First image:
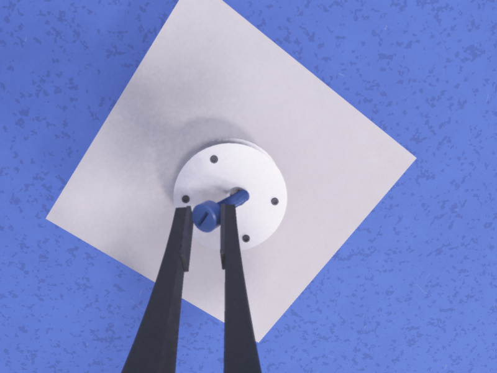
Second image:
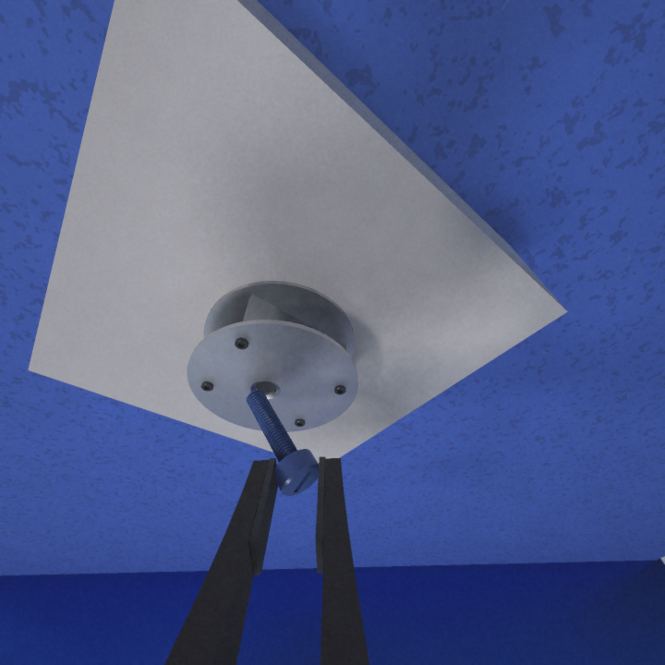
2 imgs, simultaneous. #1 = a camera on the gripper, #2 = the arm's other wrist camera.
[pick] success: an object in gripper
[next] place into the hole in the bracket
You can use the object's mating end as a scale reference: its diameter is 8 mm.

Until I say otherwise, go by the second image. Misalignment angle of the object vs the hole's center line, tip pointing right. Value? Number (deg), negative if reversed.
-30
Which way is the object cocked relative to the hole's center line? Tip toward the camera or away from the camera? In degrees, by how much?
Away, 9°
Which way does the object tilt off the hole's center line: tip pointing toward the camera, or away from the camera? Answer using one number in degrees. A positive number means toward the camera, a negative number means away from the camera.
-9
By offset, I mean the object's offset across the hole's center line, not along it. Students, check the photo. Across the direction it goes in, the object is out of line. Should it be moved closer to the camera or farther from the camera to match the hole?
Closer
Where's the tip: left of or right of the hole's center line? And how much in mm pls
Left, 4 mm
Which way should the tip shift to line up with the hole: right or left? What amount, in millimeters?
Right, 4 mm
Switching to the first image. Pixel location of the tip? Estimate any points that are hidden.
(244, 195)
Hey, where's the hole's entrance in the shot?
(237, 196)
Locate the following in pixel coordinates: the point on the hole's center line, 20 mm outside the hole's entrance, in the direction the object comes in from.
(237, 207)
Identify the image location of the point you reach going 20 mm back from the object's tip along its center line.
(226, 205)
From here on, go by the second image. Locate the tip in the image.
(254, 396)
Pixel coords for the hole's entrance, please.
(265, 390)
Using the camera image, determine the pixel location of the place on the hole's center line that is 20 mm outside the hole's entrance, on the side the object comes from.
(258, 432)
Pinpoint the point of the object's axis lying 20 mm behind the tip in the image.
(274, 431)
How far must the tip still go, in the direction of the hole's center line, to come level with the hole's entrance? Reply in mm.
2 mm
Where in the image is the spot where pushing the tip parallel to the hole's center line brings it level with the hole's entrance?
(255, 392)
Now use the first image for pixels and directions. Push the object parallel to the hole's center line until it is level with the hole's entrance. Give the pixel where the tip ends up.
(244, 194)
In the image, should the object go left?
Yes
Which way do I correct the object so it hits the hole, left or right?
left
